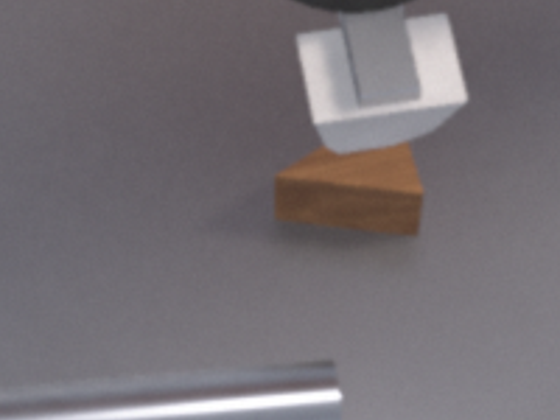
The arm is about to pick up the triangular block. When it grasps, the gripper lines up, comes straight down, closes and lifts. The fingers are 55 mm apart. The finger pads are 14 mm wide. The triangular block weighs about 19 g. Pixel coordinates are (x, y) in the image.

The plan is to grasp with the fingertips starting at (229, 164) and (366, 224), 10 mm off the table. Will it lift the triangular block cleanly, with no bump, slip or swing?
No
